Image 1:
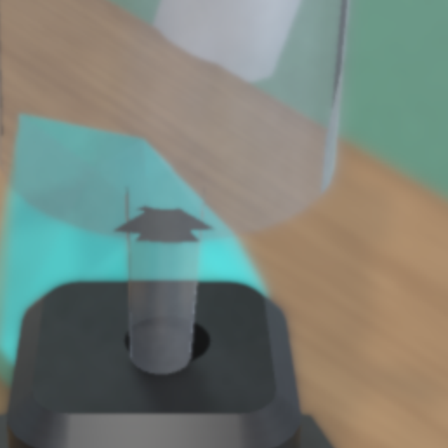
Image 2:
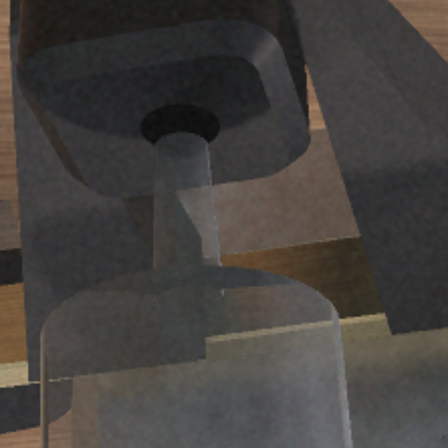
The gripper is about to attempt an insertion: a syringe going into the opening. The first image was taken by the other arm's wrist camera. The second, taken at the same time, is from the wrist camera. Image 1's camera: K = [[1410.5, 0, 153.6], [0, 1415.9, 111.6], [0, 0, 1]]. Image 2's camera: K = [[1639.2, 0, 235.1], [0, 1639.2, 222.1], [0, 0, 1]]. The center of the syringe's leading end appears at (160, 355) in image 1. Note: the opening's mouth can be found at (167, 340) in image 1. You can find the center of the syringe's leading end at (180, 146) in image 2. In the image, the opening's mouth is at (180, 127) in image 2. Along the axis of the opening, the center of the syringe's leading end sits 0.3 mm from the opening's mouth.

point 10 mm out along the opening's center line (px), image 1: (168, 227)
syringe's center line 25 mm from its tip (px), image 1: (169, 57)
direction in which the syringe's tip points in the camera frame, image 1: [-0.02, 0.89, 0.46]
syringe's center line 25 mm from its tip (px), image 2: (195, 420)
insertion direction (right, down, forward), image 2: [-0.03, -0.85, 0.52]
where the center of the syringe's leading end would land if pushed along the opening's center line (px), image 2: (180, 144)
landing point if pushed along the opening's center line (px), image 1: (160, 357)
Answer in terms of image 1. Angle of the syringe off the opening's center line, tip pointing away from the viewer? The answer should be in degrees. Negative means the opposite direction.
+3
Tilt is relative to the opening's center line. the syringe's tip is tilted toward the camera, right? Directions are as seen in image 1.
no
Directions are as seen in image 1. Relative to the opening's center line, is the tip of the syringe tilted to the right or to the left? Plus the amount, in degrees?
left, 1°
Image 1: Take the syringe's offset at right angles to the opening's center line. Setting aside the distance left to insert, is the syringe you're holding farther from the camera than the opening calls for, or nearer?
Nearer
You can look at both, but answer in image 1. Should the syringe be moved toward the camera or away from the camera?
away from the camera
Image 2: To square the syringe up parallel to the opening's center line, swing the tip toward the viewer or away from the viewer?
away
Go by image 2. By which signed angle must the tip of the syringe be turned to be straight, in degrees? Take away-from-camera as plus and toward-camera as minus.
+2°
